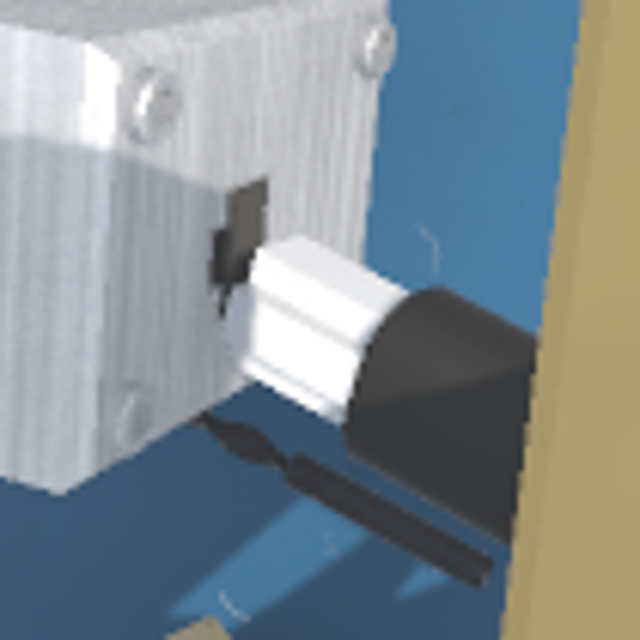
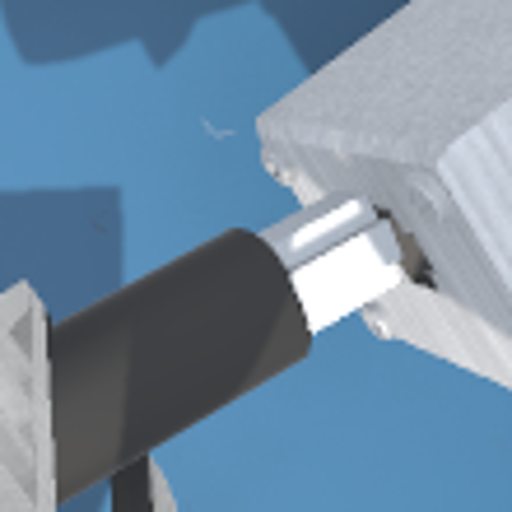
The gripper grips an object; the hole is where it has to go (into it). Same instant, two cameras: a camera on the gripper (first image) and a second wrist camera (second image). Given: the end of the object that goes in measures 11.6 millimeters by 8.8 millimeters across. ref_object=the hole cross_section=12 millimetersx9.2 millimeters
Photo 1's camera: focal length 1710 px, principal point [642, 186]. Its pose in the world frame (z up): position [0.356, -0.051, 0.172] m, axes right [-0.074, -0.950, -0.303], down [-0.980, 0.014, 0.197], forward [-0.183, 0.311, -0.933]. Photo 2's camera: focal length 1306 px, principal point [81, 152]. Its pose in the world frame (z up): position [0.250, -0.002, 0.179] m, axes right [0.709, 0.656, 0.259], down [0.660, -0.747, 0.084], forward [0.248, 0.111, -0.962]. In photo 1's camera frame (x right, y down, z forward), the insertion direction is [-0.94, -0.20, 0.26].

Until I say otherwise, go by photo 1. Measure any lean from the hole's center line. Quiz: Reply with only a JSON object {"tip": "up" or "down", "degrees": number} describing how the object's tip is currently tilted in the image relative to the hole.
{"tip": "up", "degrees": 13.3}
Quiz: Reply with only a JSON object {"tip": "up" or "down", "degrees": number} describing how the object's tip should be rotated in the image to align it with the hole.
{"tip": "down", "degrees": 13.3}
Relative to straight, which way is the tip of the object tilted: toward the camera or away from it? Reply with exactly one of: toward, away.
away
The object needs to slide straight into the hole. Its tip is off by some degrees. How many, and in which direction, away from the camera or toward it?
3.2 degrees, away from the camera.
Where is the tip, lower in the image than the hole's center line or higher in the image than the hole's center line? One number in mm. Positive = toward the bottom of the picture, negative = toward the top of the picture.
4.1
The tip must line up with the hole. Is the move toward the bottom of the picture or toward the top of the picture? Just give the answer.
Up
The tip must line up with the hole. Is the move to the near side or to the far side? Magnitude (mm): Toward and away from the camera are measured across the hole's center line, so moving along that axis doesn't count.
0.8 mm to the near side
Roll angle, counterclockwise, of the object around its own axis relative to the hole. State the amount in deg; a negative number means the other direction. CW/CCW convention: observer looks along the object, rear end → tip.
0.3
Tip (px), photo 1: [262, 296]
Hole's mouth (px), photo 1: [244, 246]
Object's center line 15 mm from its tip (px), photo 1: [393, 368]
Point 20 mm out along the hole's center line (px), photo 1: [443, 293]
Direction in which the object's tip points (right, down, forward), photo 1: [-0.85, -0.41, 0.33]
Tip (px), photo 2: [370, 234]
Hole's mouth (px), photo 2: [400, 247]
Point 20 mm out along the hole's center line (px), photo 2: [273, 347]
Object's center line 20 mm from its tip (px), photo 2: [235, 311]
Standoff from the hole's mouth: 2.7 mm
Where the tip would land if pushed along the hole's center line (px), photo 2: [386, 221]
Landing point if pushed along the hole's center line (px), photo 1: [236, 290]
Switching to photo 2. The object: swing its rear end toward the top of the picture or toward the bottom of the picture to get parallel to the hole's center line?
Down
